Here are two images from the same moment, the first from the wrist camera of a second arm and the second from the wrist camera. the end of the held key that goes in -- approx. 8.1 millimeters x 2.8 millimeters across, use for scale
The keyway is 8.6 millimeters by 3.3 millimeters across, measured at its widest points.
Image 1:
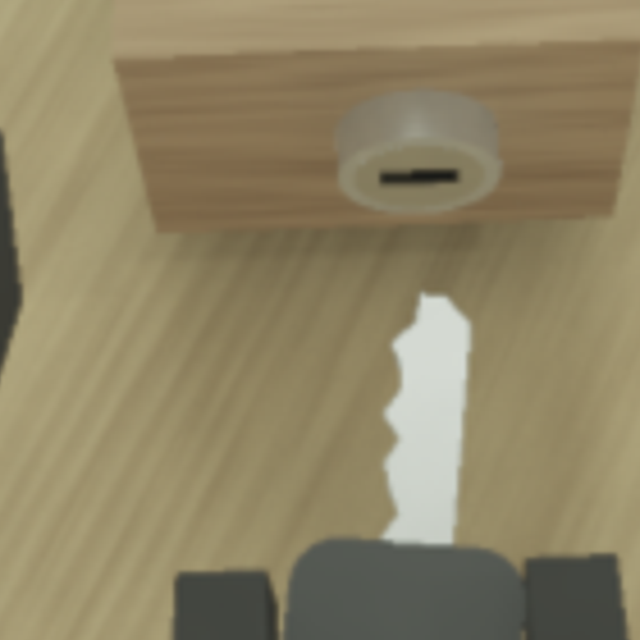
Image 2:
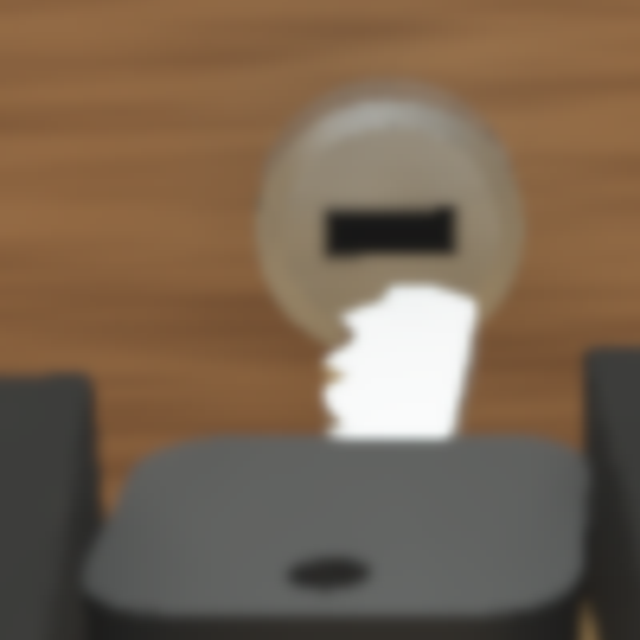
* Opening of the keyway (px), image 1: (419,176)
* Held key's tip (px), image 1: (432,302)
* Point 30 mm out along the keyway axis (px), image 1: (431,440)
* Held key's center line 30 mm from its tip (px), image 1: (408,580)
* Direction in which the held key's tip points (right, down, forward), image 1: [0.09, -0.89, 0.45]
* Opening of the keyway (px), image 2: (390,232)
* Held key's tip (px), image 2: (412,310)
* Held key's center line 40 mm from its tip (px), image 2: (342,567)
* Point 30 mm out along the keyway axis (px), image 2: (408,388)
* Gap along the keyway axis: 14.5 mm
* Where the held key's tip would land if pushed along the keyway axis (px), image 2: (403,240)
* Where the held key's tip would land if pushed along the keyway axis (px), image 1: (427,179)
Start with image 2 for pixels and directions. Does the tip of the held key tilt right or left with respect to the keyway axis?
Right
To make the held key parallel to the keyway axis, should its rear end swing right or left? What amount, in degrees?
Right, 7°
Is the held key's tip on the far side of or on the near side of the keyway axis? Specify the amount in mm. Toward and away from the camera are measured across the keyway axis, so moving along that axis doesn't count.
Far side, 0.7 mm
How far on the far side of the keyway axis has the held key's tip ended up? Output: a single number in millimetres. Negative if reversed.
+0.7
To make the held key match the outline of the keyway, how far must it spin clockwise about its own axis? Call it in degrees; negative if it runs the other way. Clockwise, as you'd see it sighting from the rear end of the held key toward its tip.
+2
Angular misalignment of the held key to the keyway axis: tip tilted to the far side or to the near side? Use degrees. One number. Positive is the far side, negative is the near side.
+1
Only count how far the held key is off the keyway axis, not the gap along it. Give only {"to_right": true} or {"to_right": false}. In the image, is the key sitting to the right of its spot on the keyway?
{"to_right": true}
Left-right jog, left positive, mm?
0.8 mm
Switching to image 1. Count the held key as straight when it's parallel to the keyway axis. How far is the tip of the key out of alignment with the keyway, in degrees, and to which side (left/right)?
7 degrees, right
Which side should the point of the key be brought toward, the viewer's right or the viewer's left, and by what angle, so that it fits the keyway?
The viewer's left, 7°
